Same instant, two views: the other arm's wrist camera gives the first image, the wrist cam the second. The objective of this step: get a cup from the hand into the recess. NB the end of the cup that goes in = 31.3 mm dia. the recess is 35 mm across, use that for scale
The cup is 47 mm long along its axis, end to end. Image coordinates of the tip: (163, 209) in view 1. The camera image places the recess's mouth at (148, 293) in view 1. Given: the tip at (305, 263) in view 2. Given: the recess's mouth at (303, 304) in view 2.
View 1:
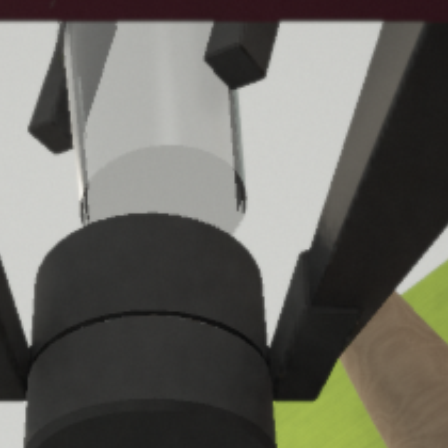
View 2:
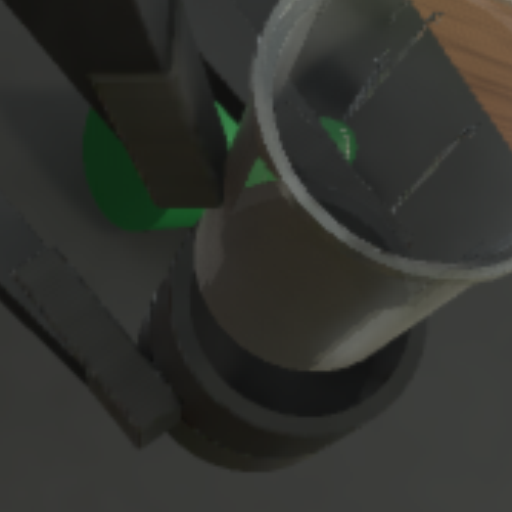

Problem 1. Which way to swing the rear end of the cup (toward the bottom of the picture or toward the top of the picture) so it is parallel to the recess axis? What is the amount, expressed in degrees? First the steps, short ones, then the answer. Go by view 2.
Tip at (305, 263)
30 mm back along its center line: (376, 174)
If it were straight, that would be at (371, 187)
The difference has a component of 12.9 px toward the top of the picture
At about 7.89 px/mm, that's 12.9 / 7.89 = 1.6 mm
Its rear end leans asin(1.6 / 30) = 3° that way, so its tip points toward the bottom of the picture
Final answer: 3° down
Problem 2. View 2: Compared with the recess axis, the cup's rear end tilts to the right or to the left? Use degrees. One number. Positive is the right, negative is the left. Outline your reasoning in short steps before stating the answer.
Tip at (305, 263)
30 mm back along its center line: (376, 174)
If it were straight, that would be at (371, 187)
The difference has a component of 6.0 px to the right
At about 8.13 px/mm, that's 6.0 / 8.13 = 0.7 mm
Its rear end leans asin(0.7 / 30) = 1° that way, so its tip points to the left
Final answer: +1
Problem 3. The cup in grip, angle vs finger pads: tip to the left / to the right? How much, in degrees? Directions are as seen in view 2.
21° left
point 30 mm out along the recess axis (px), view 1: (147, 173)
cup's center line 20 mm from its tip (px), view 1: (156, 132)
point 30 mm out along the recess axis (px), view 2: (362, 242)
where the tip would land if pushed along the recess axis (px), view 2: (276, 297)
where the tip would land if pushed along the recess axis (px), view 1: (164, 281)
